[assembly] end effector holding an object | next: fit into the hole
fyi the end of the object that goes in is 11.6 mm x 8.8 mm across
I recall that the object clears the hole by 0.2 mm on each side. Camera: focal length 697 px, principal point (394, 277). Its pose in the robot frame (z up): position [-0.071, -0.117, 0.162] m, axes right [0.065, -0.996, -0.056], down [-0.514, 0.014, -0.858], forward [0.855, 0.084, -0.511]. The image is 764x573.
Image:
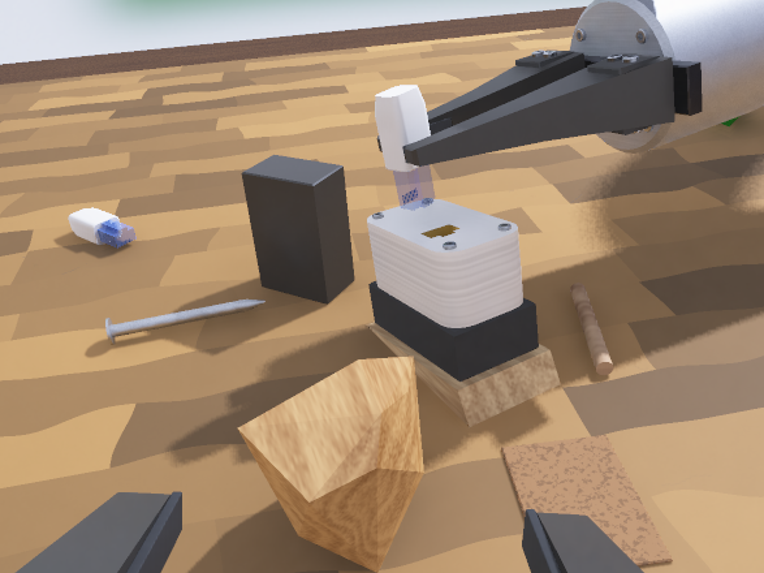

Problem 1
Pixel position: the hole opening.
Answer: (440, 231)
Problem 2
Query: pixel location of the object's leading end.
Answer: (418, 203)
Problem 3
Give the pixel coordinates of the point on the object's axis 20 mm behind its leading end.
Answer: (407, 149)
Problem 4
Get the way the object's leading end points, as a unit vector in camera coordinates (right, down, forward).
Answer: [0.19, 0.87, 0.45]
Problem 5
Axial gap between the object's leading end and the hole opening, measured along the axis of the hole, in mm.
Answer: 7.0 mm
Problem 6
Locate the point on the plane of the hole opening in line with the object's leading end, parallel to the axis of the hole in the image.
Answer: (420, 221)
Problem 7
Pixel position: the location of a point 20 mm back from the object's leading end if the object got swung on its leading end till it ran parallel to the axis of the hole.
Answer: (410, 148)
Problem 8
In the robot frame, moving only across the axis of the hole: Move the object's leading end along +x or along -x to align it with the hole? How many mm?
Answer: 12.3 mm -x
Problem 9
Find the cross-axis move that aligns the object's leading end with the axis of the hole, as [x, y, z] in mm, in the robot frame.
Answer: [-12.3, -7.2, 2.4]
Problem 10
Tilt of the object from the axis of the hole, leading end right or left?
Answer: Right
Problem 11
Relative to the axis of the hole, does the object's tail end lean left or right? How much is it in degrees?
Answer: 3.1° left
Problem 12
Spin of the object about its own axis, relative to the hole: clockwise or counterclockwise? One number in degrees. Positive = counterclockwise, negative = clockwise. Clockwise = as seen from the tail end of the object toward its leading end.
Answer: 15.9
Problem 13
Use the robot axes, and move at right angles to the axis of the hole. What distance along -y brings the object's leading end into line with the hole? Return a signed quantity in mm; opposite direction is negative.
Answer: 7.2
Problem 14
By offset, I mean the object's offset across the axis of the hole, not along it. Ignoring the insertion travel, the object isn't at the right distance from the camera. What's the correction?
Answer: Bring it closer to the camera.
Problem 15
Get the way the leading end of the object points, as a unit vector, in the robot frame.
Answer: [-0.05, -0.14, -0.99]
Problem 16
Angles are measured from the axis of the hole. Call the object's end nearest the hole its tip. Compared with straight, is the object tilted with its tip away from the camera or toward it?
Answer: It's tilted with its tip away from the camera.
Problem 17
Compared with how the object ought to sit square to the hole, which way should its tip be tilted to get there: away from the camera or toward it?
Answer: Toward it
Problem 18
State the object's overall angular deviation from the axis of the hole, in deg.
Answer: 5.8
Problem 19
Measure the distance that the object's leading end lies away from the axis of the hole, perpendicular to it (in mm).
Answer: 14.5
